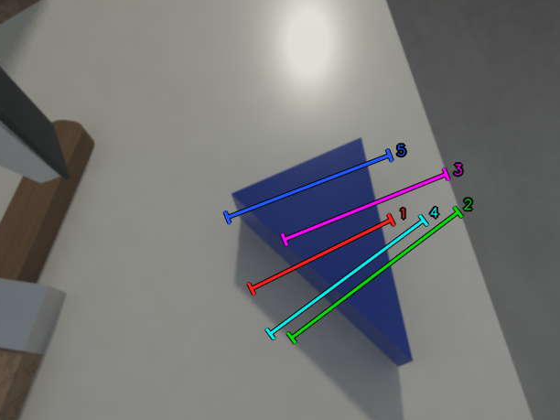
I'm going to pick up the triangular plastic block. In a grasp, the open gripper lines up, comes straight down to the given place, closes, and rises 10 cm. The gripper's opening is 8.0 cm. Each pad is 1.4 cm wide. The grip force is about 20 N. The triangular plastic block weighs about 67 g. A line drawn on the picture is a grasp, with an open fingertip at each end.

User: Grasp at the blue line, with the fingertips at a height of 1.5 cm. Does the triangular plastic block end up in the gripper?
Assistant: Yes
